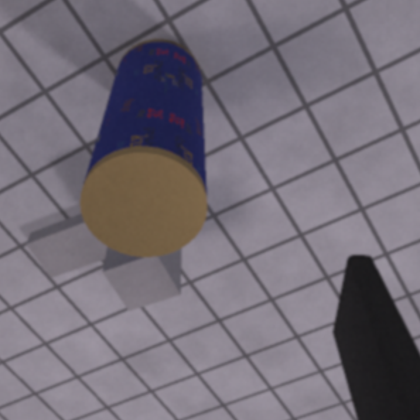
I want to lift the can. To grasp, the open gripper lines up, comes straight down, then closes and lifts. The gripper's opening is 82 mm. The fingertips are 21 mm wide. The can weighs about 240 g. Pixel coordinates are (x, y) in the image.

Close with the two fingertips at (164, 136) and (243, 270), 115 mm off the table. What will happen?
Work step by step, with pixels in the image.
Way in: a finger hits the can at (134, 161).
Answer: A finger hits the can on the way in.
